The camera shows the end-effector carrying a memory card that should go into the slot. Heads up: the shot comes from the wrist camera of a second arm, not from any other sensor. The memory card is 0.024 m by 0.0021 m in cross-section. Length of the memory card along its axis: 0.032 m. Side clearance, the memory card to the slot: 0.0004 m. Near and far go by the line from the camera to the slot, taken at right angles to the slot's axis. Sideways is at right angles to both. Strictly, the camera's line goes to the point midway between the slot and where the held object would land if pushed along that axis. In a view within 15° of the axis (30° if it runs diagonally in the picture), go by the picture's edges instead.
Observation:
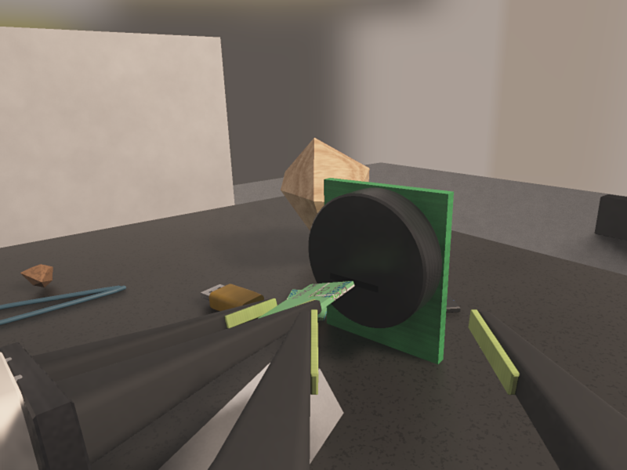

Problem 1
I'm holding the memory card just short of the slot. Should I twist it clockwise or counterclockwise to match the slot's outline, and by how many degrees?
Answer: Clockwise, 18 degrees.
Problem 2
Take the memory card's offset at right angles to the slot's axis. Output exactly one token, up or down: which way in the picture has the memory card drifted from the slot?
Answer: up
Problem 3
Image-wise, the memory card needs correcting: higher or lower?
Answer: Lower
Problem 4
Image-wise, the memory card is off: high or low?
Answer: High
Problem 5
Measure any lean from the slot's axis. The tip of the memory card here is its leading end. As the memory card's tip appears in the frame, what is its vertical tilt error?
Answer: Tip tilted up
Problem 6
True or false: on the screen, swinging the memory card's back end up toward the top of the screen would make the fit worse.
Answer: False
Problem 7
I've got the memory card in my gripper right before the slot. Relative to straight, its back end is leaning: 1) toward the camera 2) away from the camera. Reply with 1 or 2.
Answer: 2
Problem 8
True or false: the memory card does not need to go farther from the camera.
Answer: True
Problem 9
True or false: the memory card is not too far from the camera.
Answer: False
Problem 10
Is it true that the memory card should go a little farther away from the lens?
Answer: No
